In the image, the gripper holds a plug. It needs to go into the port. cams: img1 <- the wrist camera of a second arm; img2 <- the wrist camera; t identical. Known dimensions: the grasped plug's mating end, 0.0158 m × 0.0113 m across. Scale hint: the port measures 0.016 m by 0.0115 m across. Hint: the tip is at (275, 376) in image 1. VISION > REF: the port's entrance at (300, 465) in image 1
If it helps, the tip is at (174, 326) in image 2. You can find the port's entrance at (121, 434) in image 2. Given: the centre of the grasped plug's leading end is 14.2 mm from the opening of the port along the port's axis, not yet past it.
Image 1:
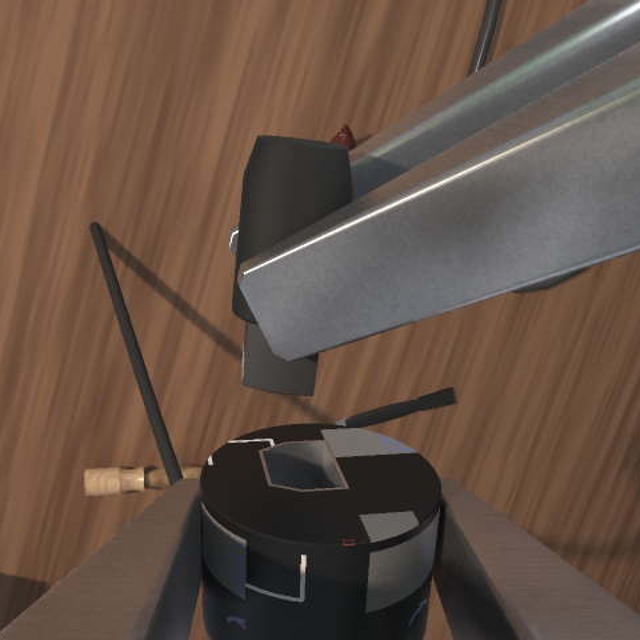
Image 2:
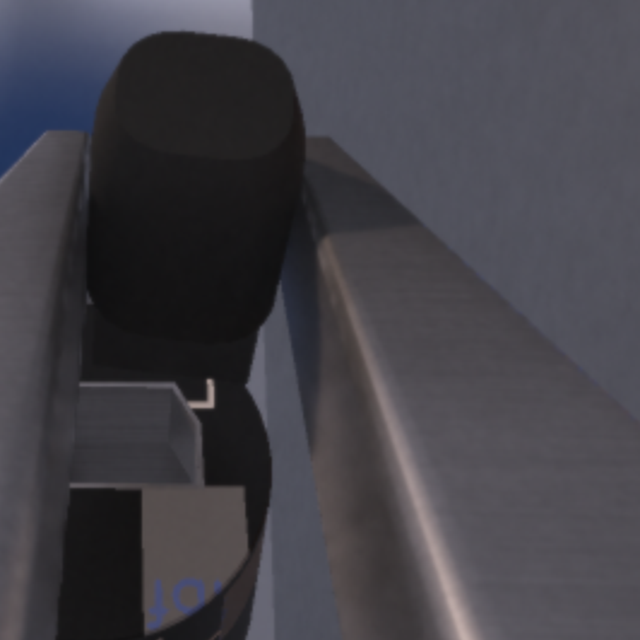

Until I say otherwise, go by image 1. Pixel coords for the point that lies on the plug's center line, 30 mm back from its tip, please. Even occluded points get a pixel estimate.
(296, 194)

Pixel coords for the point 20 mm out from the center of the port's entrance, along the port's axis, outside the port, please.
(304, 354)

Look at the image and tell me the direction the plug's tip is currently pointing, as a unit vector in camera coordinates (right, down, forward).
[-0.11, 0.93, 0.34]

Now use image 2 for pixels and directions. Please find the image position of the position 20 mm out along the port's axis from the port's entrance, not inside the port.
(125, 322)

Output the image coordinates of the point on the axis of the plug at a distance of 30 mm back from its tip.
(197, 149)

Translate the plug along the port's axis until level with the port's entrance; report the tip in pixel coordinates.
(168, 403)

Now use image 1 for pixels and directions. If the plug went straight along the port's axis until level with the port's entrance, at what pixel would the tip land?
(274, 451)

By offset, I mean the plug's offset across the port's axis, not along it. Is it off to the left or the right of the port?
left

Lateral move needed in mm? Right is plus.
4.6 mm

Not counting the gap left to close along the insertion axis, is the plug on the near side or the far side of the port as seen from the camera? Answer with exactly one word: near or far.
far

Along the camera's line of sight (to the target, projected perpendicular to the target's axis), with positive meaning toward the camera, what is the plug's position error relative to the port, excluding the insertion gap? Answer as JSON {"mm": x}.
{"mm": -4.5}

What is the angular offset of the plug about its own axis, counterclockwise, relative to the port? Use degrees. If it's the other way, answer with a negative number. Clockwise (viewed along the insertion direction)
-6

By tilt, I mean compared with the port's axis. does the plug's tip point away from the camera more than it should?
no
